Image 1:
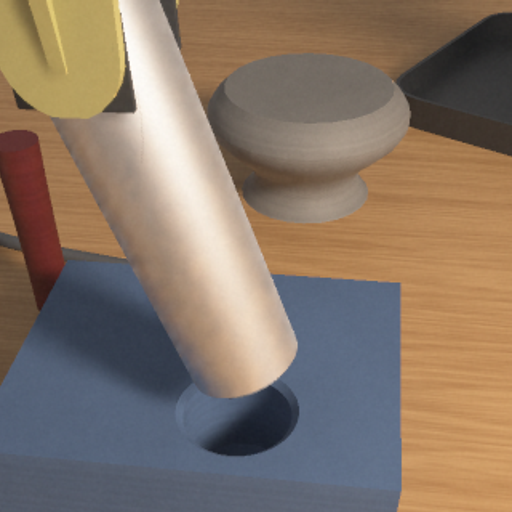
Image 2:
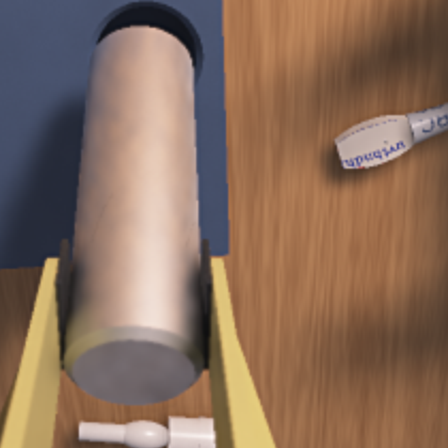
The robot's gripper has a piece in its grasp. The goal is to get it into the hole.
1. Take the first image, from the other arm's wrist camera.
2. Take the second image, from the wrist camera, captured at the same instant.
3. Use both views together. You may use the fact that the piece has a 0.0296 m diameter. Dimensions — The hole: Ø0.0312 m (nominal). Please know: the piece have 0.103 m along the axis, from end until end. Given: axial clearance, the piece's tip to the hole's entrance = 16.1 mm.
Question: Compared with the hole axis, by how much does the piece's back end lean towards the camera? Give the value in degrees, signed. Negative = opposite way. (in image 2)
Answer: -20.4
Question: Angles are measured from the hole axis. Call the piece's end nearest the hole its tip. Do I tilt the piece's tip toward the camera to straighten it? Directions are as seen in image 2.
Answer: No.
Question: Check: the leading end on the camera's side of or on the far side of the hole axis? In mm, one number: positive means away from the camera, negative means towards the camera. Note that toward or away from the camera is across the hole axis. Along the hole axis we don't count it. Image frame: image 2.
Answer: -3.0
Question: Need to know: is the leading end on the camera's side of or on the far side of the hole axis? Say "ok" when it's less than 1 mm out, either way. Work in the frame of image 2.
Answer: Camera's side
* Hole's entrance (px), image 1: (237, 410)
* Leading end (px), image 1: (247, 365)
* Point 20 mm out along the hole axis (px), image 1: (235, 356)
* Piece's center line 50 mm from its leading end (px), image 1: (168, 198)
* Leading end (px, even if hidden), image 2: (140, 65)
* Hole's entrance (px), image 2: (145, 59)
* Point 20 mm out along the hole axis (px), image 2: (145, 80)
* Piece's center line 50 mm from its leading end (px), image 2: (137, 191)
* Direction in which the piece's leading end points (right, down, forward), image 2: [0.01, -0.76, 0.65]
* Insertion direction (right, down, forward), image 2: [0.00, -0.49, 0.87]
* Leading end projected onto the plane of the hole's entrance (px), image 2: (141, 49)
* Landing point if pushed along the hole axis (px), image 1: (248, 408)
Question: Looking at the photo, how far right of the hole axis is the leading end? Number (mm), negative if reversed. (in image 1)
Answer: 3.2
